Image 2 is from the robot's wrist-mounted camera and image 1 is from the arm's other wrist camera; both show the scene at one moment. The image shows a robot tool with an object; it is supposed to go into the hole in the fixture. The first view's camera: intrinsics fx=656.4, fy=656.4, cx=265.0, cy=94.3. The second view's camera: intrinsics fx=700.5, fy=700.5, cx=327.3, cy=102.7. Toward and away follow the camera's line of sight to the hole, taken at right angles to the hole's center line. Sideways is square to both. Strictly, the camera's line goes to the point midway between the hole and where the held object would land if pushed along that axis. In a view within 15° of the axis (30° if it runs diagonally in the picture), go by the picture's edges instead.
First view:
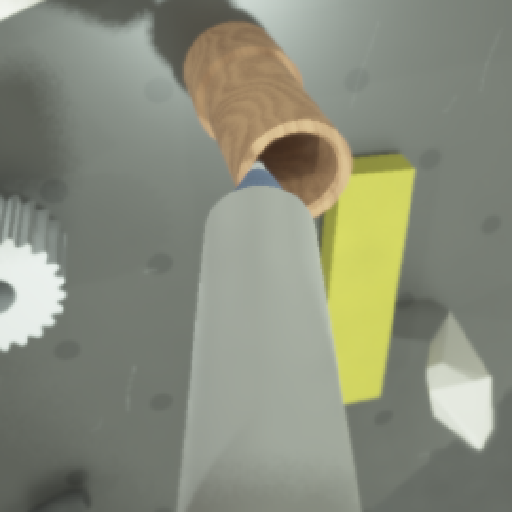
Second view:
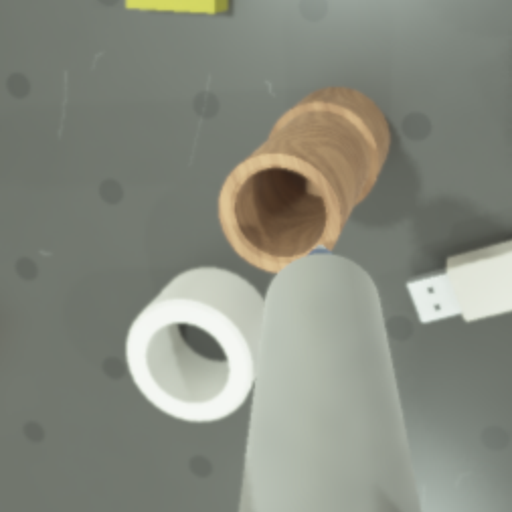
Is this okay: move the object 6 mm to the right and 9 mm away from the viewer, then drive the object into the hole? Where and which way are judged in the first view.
No. Tilt the object's rear end 12° to the right and 6° away from the viewer, pivoting on its leading end. Then make that move, and guide it straight in.
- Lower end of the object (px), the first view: (257, 166)
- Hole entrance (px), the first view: (295, 174)
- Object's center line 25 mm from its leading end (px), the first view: (260, 243)
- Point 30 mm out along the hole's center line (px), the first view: (349, 263)
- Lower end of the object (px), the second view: (320, 249)
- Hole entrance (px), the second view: (278, 214)
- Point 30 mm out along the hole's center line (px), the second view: (226, 282)
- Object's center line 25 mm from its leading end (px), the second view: (322, 315)
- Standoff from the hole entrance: 3 mm
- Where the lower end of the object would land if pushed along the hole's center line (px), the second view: (323, 242)
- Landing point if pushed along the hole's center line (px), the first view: (253, 158)
